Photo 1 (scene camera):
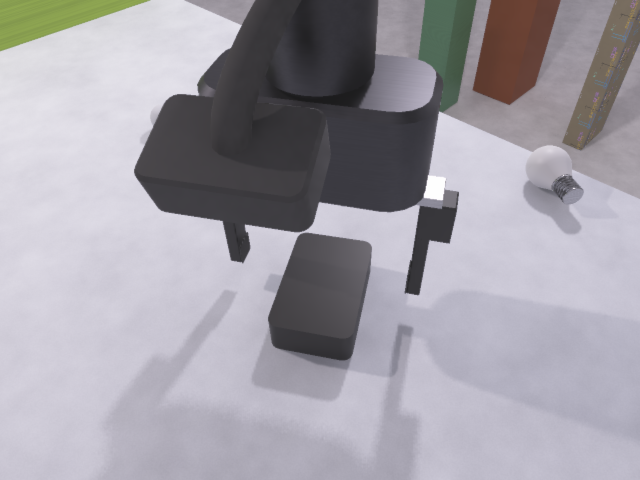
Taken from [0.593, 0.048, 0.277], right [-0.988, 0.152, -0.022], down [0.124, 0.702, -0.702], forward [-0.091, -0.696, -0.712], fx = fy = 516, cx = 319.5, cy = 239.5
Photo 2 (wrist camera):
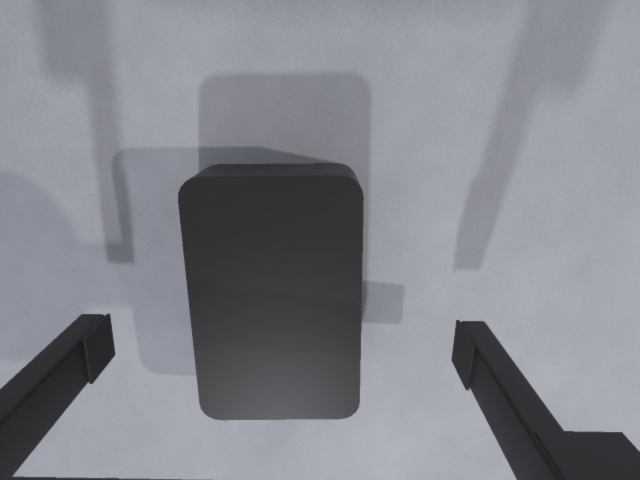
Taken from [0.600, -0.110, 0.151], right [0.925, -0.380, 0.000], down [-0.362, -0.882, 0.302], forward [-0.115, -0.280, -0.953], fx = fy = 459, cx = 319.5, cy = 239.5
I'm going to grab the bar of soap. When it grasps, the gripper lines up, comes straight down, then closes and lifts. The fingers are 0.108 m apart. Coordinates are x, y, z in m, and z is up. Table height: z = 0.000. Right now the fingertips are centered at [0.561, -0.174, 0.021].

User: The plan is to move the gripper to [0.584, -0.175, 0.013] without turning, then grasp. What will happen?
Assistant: It's held firmly, and lifts cleanly.
